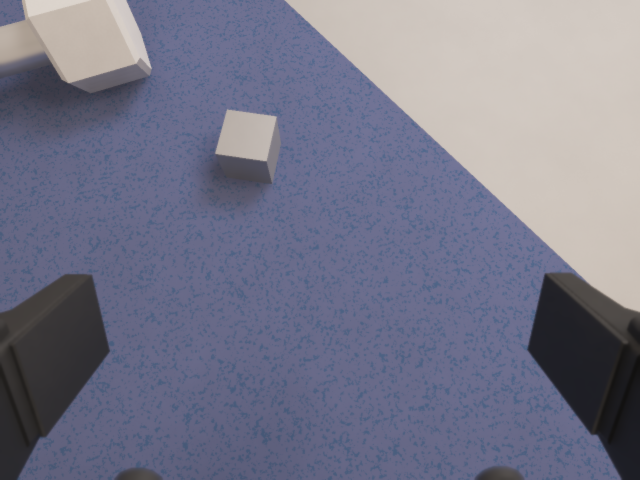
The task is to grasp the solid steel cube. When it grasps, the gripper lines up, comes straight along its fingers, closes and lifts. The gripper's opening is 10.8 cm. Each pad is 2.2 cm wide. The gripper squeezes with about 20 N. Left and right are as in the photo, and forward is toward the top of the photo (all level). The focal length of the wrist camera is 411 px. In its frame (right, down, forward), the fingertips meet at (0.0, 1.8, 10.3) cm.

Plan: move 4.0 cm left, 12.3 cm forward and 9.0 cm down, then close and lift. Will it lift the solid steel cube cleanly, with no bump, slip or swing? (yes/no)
yes

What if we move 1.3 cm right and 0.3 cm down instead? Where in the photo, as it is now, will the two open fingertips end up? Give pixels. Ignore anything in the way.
(159, 315) and (579, 314)
